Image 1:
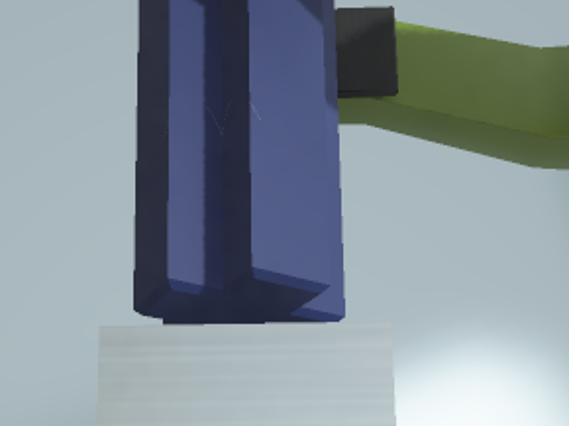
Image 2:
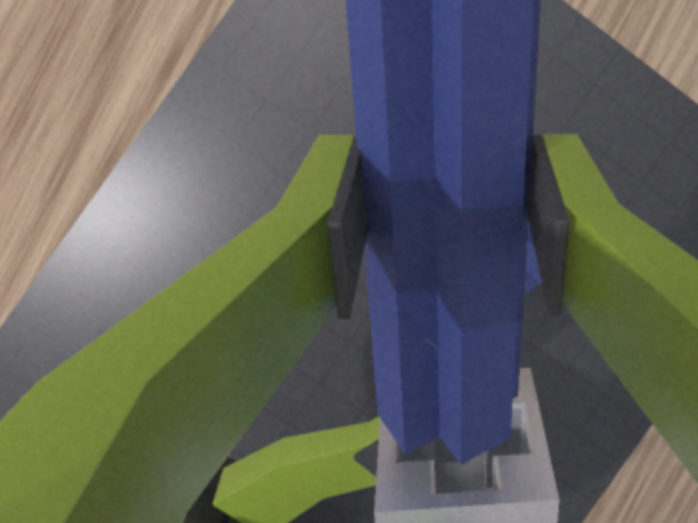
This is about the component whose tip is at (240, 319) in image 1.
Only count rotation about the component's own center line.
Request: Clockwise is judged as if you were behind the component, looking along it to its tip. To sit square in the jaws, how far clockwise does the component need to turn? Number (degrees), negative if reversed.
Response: 31.5
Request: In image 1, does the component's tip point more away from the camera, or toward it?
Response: Toward
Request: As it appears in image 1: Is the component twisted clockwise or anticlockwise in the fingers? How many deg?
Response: Clockwise, 31.5 deg
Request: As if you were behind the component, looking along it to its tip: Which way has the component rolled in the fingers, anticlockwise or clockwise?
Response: Anticlockwise
